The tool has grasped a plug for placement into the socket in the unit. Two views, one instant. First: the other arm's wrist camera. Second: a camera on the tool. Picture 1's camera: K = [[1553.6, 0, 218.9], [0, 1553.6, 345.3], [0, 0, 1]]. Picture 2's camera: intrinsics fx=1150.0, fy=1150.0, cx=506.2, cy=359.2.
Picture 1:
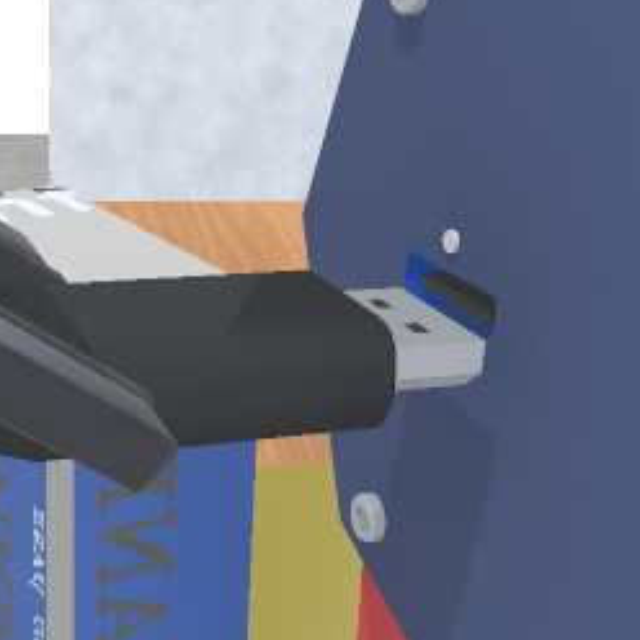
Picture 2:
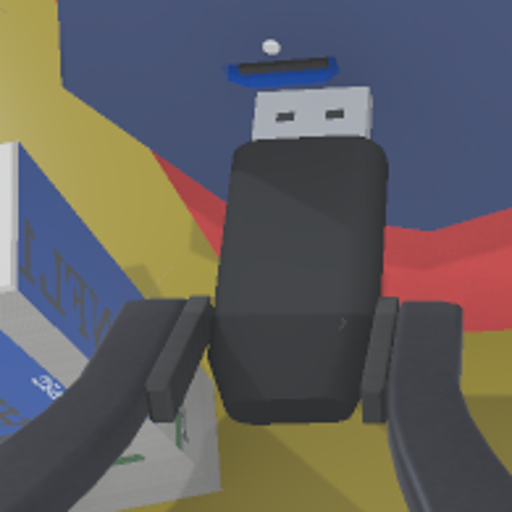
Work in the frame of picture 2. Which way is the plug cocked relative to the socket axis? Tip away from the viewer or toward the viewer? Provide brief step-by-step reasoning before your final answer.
If it were straight, the plug would be seen about 53° from end-on
It's seen about 52° from end-on
Its rear end leans 53 - 52 = 1° toward the viewer, so its tip points away from the viewer
So: Away
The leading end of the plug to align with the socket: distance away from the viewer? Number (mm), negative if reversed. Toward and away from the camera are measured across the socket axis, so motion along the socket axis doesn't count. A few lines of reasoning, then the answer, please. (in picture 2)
Picture 2: tip at (317, 99), socket at (282, 73)
Picture 1: tip at (440, 338), socket at (447, 299)
Let g be the gap along the axis, d the offset away from picture 2's camera, and s the offset to the right in picture 2
s ≈ 4.4 mm
In picture 2 it looks 2.7 mm out along the axis: 0.79 g + 0.61 d - 0.01 s = 2.7
In picture 1 it looks 3.1 mm across the axis (down is positive): 0.79 d + 0.61 s = 3.1
Solving: g = 3.1 mm, d = 0.5 mm
So: -0.5
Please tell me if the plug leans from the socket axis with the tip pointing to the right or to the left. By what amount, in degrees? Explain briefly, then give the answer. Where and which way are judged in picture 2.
Tip at (317, 99)
30 mm back along its center line: (297, 309)
If it were straight, that would be at (307, 313)
The difference has a component of 9.5 px to the left
At about 8.88 px/mm, that's 9.5 / 8.88 = 1.1 mm
Its rear end leans asin(1.1 / 30) = 2° that way, so its tip points to the right
So: 2° right
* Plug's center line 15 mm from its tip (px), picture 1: (277, 350)
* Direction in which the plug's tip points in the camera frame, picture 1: [0.92, -0.07, 0.38]
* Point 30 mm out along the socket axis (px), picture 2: (269, 284)
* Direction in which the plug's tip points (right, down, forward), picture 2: [0.00, -0.90, 0.44]
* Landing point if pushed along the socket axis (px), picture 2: (317, 79)
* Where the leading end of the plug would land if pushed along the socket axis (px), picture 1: (471, 334)
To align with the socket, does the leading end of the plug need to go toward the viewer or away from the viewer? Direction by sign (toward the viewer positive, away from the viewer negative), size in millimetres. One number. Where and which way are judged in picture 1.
-3.1
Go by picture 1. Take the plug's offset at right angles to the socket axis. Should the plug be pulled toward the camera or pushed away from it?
pushed
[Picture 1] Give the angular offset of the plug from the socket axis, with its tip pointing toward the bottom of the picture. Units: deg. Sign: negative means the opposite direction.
3
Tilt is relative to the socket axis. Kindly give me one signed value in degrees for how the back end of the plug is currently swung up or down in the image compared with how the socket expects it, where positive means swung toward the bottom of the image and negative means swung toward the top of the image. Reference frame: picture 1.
-3°
